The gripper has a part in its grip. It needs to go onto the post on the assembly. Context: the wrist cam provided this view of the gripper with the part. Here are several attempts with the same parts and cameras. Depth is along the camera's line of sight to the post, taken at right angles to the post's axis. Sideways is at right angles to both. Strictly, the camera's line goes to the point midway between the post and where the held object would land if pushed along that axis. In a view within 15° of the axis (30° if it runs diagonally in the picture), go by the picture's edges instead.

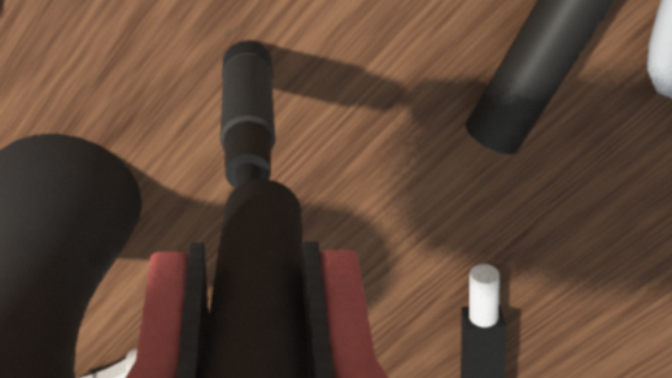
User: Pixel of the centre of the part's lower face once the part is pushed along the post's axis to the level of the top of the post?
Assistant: [262, 197]

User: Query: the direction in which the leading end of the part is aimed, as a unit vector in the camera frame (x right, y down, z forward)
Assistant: [0.05, -0.42, 0.91]

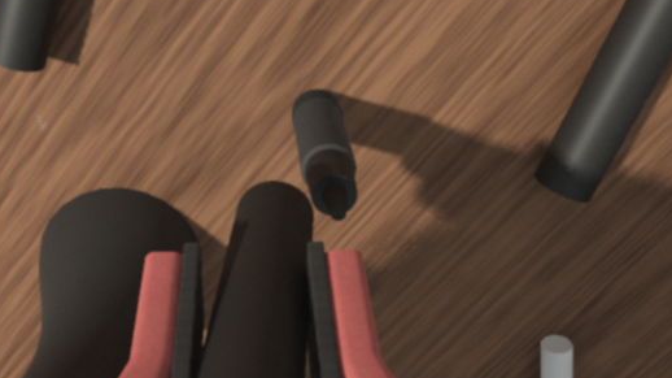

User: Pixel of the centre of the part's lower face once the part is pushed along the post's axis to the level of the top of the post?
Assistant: [275, 212]

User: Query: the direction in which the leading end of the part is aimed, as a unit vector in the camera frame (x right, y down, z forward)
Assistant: [0.11, -0.40, 0.91]

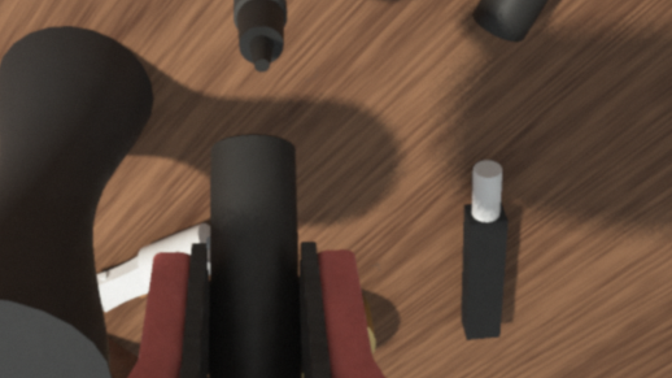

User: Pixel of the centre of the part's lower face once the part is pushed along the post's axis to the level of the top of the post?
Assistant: [251, 66]

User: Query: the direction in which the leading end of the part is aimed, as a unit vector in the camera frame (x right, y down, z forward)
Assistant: [0.00, -0.94, 0.34]

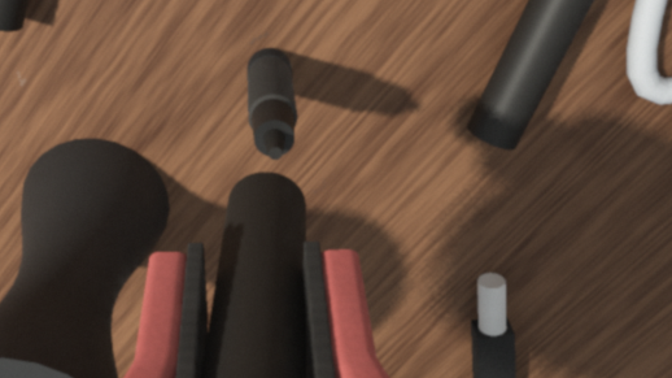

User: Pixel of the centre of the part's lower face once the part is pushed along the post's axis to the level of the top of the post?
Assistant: [264, 145]

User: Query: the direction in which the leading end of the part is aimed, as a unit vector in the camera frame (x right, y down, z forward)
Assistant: [0.07, -0.49, 0.87]

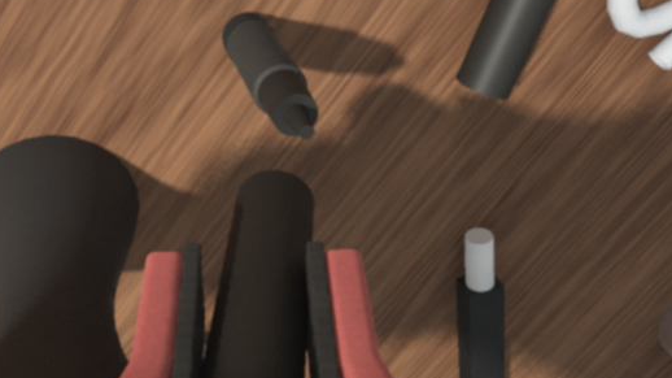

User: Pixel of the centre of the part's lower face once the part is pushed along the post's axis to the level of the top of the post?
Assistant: [268, 186]

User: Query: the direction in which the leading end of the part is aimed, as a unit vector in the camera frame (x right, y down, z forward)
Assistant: [0.11, -0.51, 0.85]

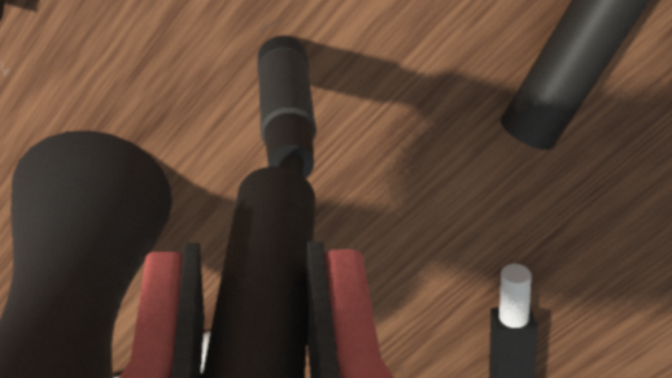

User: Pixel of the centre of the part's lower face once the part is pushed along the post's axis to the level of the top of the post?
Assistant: [275, 183]

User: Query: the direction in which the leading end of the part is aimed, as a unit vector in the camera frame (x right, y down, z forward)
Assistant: [0.11, -0.55, 0.83]

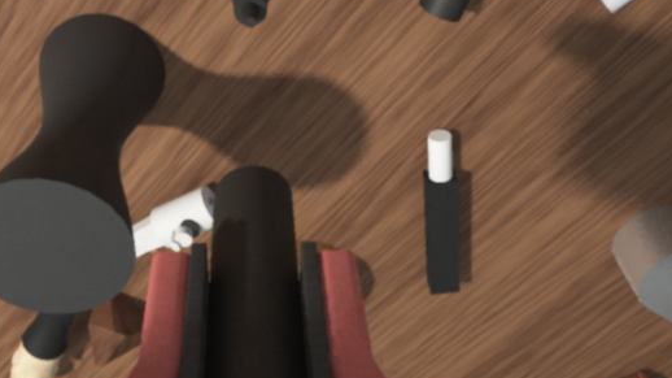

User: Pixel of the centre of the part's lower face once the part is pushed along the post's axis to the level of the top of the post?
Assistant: [250, 22]

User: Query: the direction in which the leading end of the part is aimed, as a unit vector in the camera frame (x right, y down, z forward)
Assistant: [0.00, -0.56, 0.83]

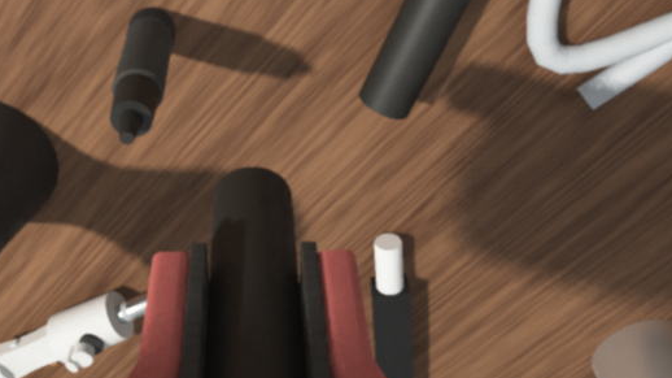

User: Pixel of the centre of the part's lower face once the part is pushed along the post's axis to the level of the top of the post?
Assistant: [251, 141]

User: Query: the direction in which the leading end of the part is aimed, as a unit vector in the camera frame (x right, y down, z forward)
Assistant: [0.00, -0.55, 0.84]
